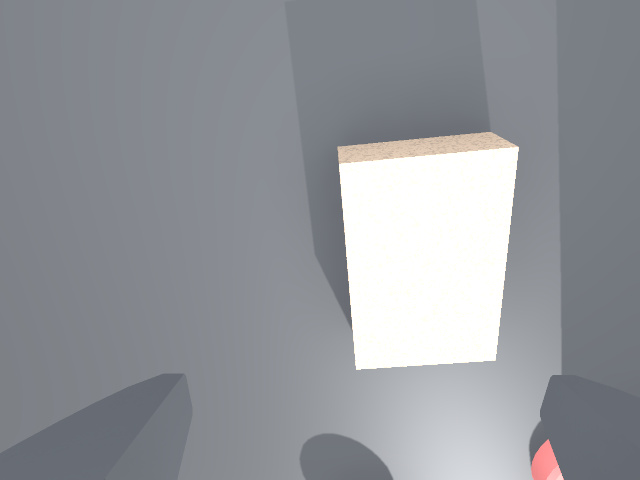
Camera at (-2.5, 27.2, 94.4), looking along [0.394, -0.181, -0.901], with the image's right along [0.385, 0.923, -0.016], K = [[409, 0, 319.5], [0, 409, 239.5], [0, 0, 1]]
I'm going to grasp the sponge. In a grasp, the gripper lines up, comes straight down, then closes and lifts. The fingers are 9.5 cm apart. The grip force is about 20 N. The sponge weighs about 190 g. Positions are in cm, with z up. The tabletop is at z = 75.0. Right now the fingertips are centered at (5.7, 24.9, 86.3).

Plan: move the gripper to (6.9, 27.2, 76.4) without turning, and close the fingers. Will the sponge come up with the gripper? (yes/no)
yes
